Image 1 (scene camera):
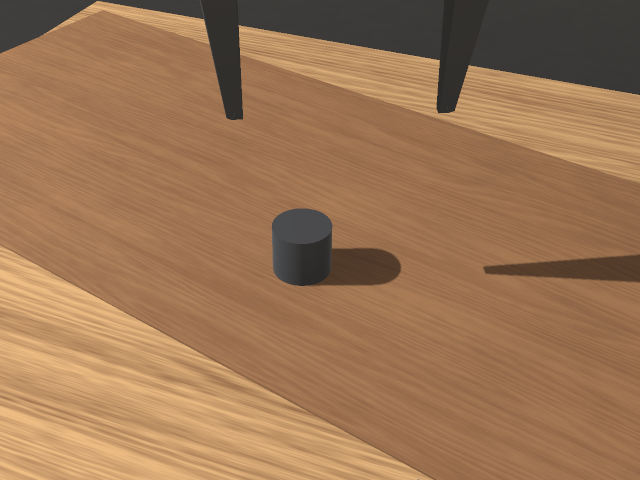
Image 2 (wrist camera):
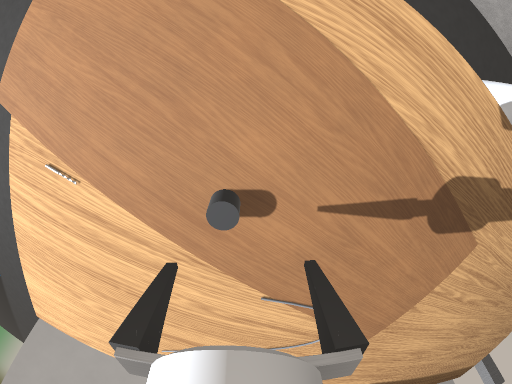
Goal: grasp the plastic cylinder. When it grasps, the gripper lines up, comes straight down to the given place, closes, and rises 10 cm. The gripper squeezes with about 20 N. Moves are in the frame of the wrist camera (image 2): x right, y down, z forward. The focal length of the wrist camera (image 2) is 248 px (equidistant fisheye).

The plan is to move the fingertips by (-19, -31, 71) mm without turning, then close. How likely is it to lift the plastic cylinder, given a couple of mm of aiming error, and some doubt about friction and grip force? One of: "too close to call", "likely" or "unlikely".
likely

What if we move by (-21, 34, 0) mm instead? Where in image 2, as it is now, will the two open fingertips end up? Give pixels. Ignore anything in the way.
(154, 305) and (272, 308)

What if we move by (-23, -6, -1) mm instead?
(146, 254) and (271, 254)
